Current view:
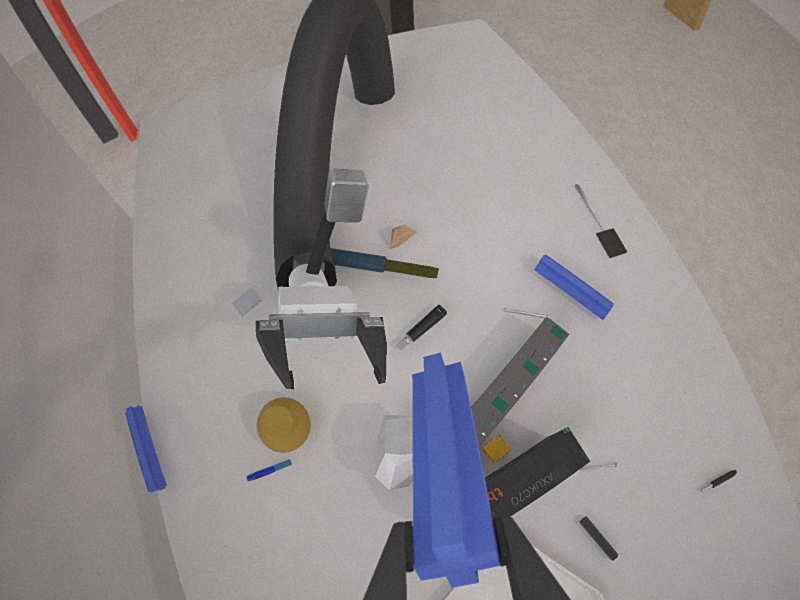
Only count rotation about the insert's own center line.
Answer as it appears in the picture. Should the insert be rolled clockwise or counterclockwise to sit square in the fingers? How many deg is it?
Clockwise, 17 degrees
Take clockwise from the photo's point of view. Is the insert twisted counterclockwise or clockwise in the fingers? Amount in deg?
Counterclockwise, 17 degrees
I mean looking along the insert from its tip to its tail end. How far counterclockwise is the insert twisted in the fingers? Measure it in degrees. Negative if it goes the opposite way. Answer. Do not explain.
-17
